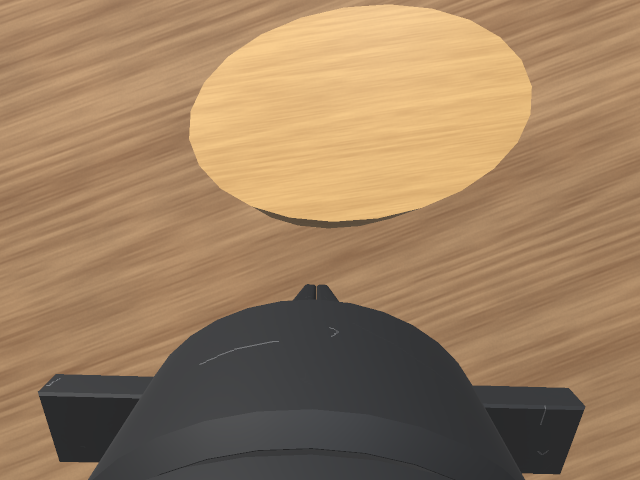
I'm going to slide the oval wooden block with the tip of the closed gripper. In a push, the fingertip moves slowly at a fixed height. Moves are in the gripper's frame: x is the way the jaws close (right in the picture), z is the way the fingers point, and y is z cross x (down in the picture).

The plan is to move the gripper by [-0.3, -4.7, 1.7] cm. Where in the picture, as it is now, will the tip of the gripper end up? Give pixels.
[311, 160]

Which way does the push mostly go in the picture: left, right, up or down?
up

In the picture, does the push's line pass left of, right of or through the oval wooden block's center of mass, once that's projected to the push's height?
Left of it

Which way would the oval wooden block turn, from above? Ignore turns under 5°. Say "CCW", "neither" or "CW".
CW

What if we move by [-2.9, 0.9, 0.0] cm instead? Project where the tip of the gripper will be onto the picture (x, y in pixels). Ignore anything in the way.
[241, 310]
